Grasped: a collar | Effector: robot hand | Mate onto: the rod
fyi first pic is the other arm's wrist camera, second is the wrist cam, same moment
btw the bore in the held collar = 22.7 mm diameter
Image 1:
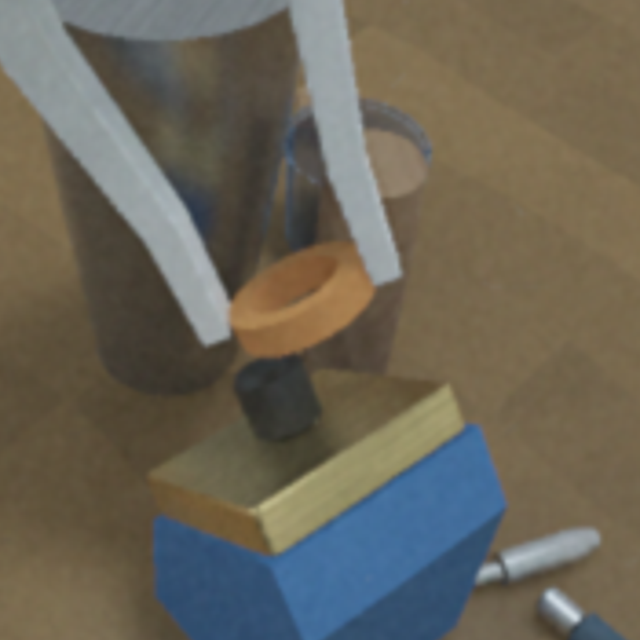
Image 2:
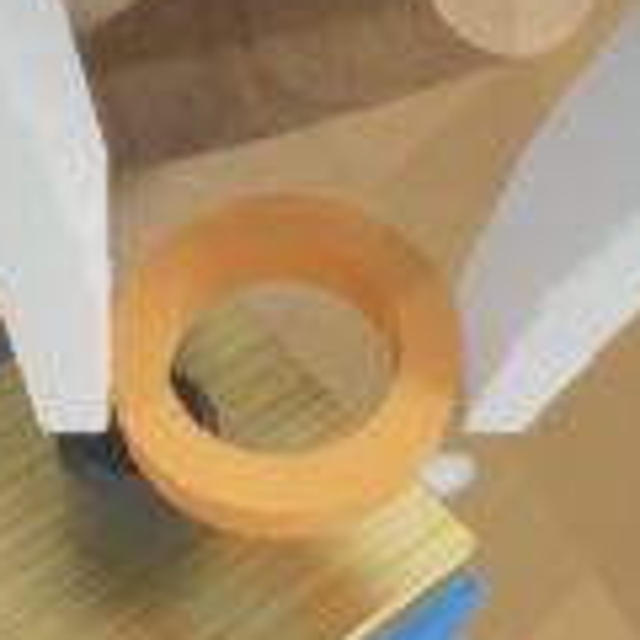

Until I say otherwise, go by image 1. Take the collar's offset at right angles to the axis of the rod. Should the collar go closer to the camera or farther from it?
Farther
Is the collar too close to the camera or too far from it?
Too close
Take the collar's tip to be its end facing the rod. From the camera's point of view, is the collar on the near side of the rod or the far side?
The near side.
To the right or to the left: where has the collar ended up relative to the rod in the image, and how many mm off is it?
To the right, 14.2 mm
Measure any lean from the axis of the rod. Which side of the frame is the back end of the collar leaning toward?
Left
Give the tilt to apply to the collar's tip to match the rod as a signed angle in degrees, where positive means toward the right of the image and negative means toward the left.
-7°
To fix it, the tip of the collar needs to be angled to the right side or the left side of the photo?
It needs to be angled to the left side.
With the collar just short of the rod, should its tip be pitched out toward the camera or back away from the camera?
Out toward the camera
